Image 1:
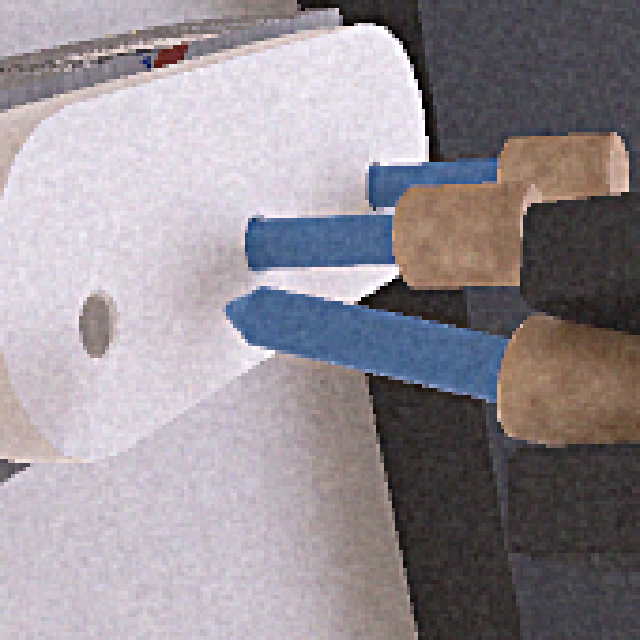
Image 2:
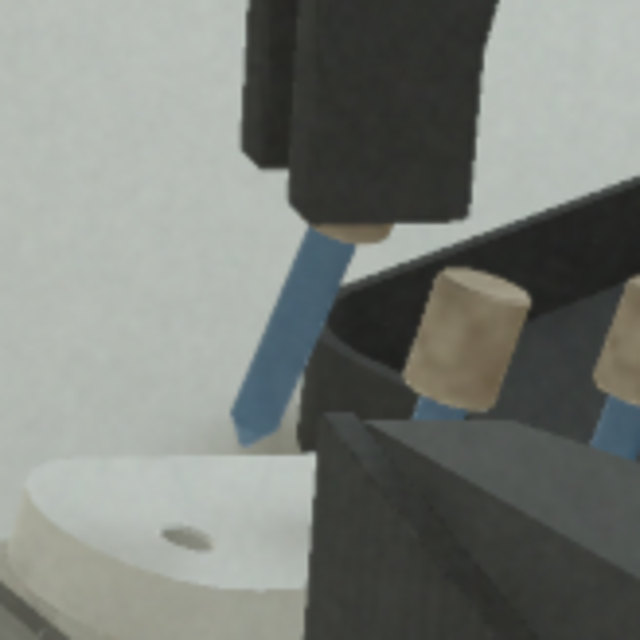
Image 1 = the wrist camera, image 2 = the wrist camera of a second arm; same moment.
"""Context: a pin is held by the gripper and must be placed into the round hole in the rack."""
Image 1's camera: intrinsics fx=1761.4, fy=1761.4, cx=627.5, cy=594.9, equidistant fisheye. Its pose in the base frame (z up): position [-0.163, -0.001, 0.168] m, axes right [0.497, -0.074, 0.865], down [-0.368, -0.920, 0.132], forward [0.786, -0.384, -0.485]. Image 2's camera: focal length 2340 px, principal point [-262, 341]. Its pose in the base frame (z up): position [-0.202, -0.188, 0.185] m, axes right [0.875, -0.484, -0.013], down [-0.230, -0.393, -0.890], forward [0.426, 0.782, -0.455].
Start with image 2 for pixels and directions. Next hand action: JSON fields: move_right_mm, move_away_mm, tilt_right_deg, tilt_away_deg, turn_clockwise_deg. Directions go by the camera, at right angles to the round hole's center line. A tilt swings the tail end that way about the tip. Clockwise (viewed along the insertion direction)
{"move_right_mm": -2.5, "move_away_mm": -2.8, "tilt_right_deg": -4, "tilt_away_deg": 12, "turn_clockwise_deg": 0}
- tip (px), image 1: [227, 309]
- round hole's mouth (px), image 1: [99, 326]
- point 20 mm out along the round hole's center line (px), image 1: [314, 318]
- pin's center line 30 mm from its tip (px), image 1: [561, 383]
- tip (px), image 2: [243, 443]
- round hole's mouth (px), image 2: [187, 537]
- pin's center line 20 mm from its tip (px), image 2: [314, 277]
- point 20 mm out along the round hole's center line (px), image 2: [245, 355]
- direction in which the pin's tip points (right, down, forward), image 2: [-0.23, 0.82, 0.52]
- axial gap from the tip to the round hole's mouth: 10.4 mm
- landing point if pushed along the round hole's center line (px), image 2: [214, 536]
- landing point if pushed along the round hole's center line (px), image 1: [121, 314]
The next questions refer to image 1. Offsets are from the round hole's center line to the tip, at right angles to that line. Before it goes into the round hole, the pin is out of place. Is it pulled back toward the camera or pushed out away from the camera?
Pushed out
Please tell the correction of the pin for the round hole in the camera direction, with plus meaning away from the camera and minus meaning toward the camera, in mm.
-3.6 mm
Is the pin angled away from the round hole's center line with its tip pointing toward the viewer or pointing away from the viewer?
away
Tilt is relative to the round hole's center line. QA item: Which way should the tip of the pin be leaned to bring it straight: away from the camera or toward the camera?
The tip should be leaned 3° toward the camera.
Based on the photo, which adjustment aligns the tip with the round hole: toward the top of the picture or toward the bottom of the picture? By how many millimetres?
down, 1.0 mm
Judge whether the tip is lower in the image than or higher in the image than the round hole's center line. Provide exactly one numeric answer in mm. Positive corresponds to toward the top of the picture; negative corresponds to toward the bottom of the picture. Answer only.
+1.0
